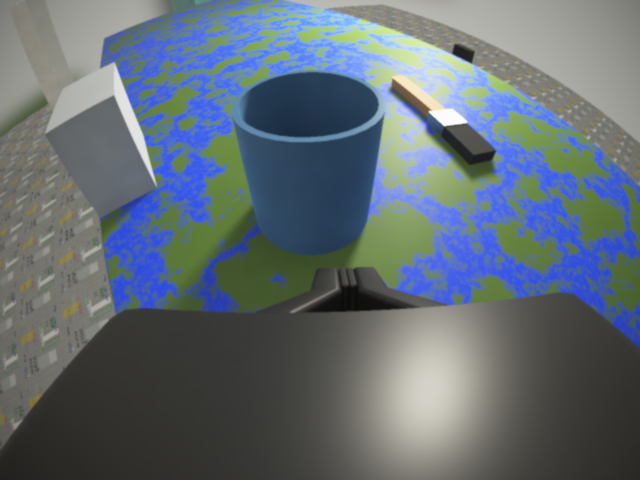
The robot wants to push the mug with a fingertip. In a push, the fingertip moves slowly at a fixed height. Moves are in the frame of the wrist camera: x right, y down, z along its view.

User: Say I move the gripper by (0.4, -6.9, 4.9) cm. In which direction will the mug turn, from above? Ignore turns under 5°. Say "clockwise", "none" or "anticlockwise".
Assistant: anticlockwise
